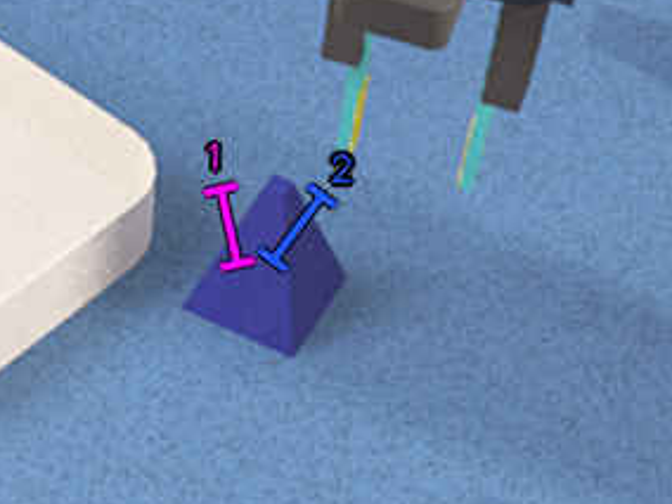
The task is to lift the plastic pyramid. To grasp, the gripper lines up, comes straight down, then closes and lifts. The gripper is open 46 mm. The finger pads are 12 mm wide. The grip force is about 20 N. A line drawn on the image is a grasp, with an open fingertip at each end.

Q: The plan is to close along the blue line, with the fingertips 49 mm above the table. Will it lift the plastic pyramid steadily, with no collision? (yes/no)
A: yes
